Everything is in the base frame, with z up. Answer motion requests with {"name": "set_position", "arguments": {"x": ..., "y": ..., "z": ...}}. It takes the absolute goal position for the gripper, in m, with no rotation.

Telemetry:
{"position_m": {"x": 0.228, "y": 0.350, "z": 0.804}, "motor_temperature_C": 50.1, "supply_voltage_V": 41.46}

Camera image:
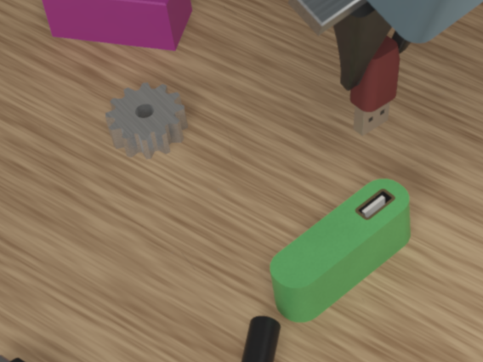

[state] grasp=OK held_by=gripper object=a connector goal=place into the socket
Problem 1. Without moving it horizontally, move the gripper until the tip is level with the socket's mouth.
{"name": "set_position", "arguments": {"x": 0.228, "y": 0.350, "z": 0.764}}

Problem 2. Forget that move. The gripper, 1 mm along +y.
{"name": "set_position", "arguments": {"x": 0.228, "y": 0.351, "z": 0.804}}
